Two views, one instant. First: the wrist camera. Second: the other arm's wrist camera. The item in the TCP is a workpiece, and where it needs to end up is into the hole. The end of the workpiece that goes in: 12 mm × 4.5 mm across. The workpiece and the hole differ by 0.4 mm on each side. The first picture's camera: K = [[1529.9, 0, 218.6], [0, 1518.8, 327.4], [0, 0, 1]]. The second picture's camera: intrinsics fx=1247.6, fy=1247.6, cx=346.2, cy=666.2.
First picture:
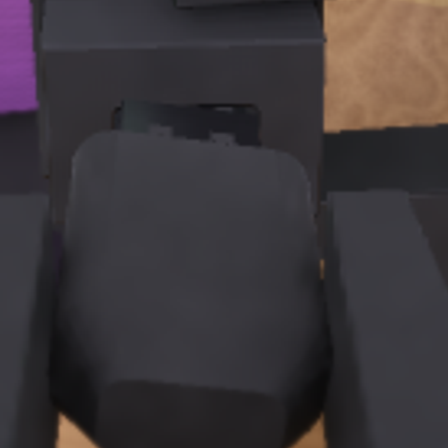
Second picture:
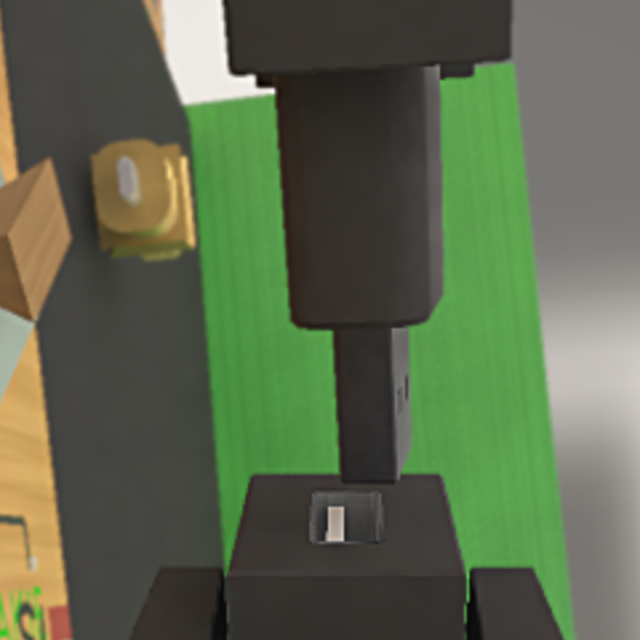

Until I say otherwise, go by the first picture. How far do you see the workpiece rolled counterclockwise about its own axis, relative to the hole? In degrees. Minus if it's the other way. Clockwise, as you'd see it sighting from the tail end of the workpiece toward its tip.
-8

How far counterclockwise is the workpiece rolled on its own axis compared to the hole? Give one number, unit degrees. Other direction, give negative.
-8

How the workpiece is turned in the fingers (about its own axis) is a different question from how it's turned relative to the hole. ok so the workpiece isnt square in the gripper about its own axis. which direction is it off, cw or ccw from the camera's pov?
cw

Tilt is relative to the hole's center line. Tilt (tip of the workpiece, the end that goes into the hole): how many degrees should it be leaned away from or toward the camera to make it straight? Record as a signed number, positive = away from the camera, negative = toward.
3°

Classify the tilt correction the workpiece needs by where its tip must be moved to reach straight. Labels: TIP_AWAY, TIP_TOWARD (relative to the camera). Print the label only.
TIP_AWAY

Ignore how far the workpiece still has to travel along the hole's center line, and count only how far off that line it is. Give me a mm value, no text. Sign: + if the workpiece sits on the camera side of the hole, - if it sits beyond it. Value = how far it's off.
2.5

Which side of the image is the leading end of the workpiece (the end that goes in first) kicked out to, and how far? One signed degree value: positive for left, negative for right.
-3°

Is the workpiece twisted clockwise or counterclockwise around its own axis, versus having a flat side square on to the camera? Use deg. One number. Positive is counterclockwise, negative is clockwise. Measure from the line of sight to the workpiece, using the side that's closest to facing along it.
-8
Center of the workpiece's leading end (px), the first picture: (187, 128)
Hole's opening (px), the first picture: (185, 135)
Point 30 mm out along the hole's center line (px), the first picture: (203, 296)
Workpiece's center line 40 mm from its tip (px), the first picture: (190, 396)
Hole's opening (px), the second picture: (346, 516)
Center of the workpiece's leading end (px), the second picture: (377, 465)
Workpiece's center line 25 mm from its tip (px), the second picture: (363, 129)
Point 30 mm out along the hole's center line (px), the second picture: (346, 118)
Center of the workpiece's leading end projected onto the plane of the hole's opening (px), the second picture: (377, 516)
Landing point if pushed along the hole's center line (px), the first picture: (185, 109)

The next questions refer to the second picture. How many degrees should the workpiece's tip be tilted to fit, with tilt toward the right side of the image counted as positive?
-3°

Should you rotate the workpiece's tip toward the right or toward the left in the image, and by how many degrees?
Toward the left, 3°
